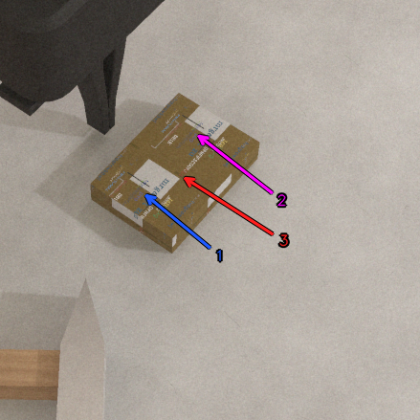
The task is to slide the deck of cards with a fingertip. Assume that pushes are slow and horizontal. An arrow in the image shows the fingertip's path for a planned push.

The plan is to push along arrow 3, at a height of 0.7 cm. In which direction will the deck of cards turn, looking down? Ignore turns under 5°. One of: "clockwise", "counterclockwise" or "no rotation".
no rotation
